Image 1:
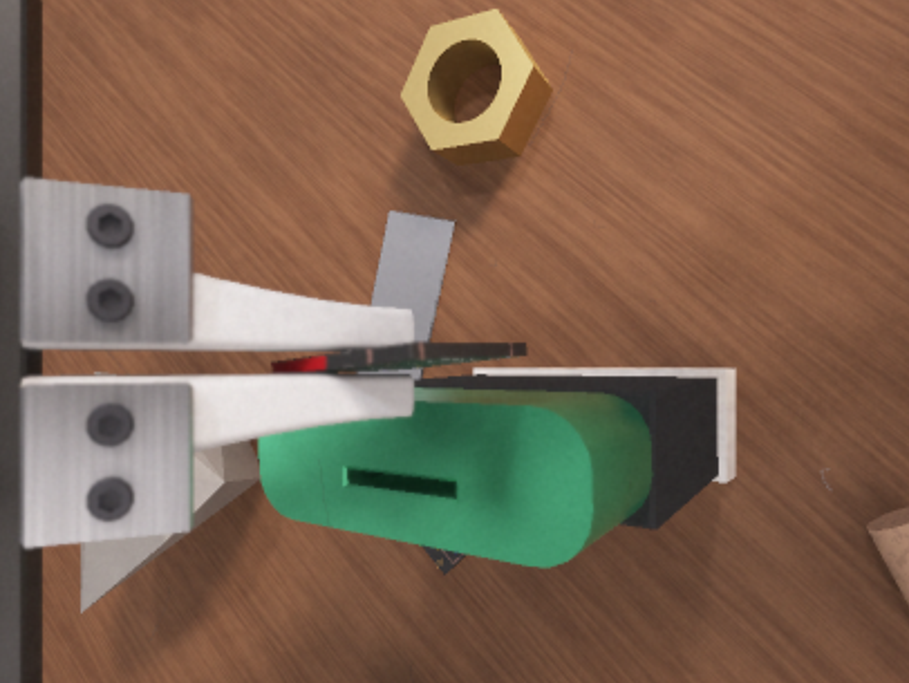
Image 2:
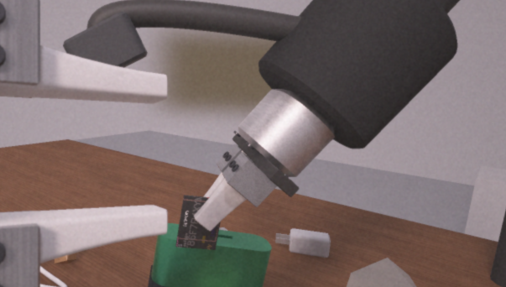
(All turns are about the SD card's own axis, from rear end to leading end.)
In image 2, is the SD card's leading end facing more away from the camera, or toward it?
Away
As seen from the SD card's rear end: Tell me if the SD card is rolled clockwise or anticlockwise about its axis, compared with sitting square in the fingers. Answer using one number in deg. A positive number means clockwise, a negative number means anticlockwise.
-6
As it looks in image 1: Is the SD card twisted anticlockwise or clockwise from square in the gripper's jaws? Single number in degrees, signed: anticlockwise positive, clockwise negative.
6
